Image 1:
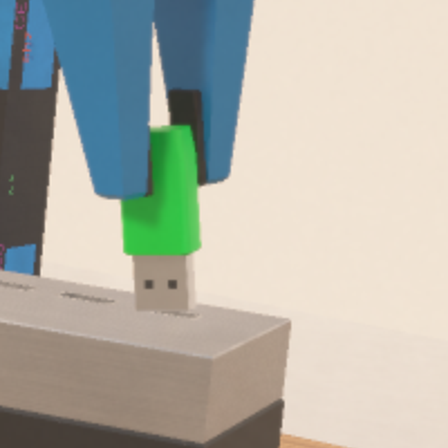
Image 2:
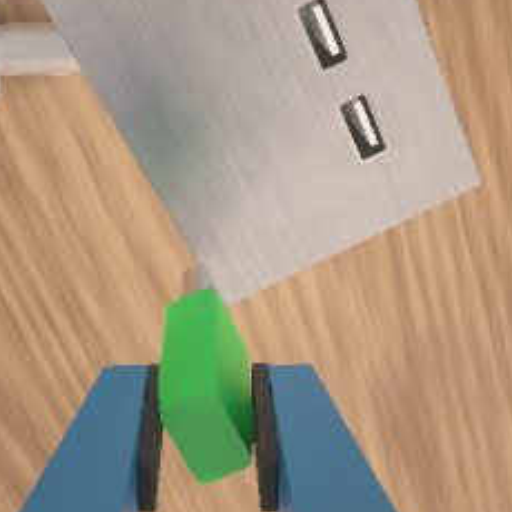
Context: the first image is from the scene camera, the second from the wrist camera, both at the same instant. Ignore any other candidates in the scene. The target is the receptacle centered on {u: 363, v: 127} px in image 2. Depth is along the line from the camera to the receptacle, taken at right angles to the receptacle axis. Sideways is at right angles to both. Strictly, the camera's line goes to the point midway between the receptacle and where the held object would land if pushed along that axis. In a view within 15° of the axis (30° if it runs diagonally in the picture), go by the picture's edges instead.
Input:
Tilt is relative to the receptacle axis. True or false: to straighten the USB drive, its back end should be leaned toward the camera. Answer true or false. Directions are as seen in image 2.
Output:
false

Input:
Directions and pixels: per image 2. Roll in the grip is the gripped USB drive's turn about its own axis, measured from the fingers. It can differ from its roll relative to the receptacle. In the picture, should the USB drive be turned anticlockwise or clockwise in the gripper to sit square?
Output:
clockwise

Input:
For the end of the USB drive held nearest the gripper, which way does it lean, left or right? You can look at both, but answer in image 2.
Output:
left

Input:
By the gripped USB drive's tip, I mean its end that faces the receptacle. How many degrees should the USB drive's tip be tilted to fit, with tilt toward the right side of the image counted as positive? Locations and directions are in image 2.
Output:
-4°

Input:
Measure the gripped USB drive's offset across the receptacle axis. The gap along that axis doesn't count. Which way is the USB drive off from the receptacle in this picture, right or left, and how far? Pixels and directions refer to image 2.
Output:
Left, 38.7 mm

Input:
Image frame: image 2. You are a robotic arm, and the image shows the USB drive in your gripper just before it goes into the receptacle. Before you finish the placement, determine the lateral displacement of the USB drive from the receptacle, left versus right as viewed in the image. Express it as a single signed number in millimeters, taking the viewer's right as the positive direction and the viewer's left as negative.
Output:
-38.7 mm

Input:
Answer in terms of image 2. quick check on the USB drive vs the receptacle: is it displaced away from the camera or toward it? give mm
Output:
away from the camera, 13.8 mm

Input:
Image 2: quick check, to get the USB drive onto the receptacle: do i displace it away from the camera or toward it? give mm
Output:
toward the camera, 13.8 mm
